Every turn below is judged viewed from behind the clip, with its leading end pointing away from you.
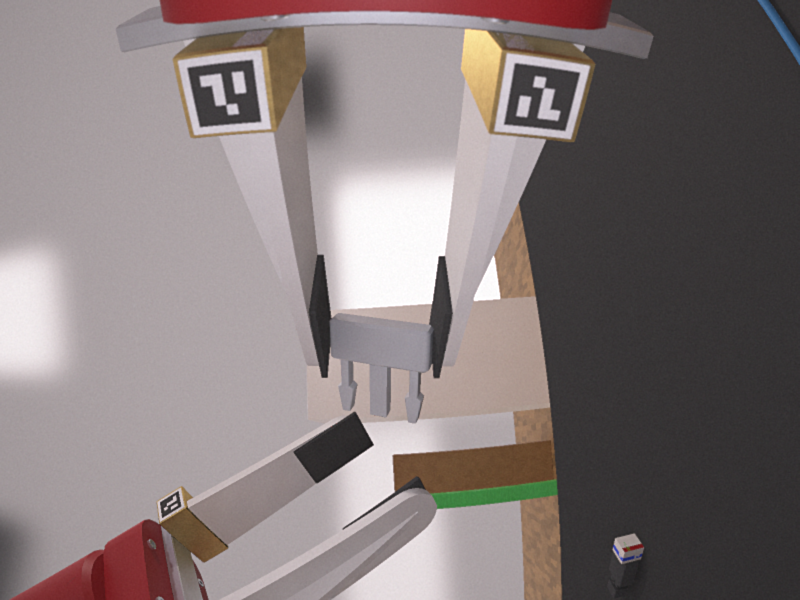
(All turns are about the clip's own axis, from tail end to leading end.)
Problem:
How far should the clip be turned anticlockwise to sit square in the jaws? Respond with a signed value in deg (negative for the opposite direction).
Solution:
18.5
